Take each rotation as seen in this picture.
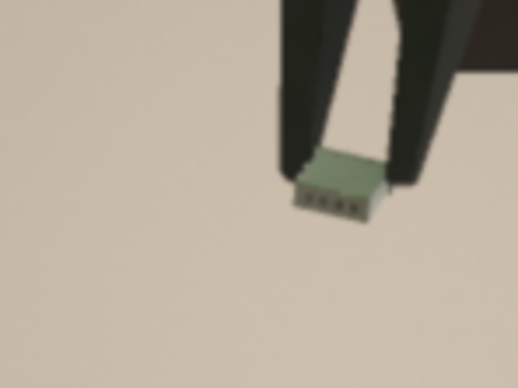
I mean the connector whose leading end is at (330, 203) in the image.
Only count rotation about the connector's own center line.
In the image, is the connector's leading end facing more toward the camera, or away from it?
Toward

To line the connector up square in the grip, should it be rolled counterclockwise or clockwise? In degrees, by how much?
Counterclockwise, 13°
